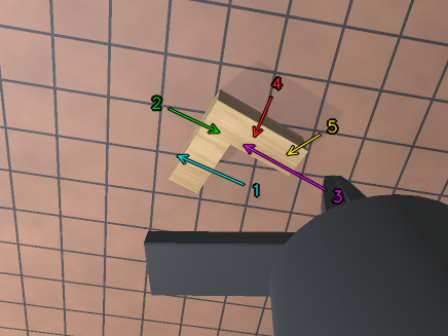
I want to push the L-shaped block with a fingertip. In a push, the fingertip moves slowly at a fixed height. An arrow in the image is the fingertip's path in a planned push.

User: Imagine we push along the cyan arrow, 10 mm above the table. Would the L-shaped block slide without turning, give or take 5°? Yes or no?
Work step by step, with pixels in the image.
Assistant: The push goes from [243, 184] to [178, 156].
In the image, it goes mostly left.
The center of mass is at [232, 141].
The push's line passes below the center of mass.
Pushing left, below the center of mass, turns it clockwise.
Answer: No
